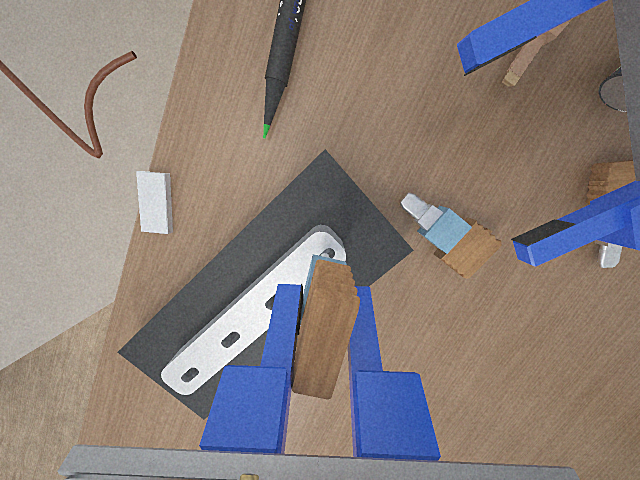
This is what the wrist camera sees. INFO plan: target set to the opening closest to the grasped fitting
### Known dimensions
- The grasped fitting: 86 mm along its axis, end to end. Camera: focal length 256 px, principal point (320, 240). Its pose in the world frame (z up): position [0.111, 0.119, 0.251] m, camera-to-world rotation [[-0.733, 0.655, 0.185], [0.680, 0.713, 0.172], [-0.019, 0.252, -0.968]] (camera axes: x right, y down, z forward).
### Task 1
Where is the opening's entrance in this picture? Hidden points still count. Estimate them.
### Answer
(324, 258)
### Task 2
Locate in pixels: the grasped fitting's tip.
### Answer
(322, 261)
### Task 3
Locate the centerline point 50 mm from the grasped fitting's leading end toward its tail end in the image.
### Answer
(323, 299)
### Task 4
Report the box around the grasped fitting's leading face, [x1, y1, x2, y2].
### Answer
[318, 254, 327, 269]
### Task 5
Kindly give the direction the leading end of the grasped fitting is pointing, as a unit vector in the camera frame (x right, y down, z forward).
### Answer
[0.01, -0.26, 0.96]
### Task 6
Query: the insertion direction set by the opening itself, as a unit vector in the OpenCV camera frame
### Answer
[0.02, -0.25, 0.97]
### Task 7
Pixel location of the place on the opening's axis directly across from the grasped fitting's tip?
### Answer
(324, 260)
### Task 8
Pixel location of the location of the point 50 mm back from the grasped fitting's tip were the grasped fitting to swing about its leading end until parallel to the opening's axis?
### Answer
(322, 298)
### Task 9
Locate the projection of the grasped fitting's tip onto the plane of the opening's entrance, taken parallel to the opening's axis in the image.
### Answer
(323, 259)
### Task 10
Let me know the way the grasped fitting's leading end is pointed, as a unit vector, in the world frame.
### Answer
[0.00, -0.02, -1.00]
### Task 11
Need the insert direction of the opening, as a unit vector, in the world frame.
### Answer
[0.00, 0.00, -1.00]
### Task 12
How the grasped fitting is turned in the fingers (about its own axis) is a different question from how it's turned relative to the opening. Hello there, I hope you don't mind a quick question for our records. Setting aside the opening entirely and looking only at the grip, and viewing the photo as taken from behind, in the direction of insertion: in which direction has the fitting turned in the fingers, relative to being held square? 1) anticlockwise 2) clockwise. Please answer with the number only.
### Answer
2
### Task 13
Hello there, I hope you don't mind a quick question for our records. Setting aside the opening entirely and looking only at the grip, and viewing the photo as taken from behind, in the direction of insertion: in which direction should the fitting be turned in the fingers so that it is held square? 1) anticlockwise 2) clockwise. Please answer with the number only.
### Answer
1
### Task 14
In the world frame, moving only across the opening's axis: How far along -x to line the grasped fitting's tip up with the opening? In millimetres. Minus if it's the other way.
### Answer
+1.0
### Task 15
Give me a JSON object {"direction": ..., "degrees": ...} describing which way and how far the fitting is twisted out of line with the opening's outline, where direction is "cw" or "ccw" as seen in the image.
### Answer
{"direction": "ccw", "degrees": 34}
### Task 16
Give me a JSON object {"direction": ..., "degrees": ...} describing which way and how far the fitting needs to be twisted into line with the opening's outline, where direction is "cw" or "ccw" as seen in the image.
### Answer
{"direction": "cw", "degrees": 34}
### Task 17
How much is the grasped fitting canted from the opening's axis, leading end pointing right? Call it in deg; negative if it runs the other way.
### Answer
-1
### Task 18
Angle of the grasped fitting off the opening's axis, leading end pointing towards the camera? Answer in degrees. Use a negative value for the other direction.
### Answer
+1
